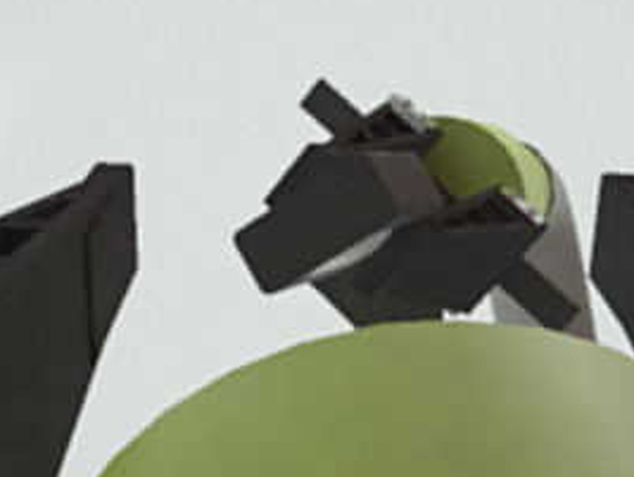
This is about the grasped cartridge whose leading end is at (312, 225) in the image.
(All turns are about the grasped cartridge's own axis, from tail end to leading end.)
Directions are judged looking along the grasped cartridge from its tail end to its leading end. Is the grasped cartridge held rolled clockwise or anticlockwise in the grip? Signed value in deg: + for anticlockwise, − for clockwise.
+18
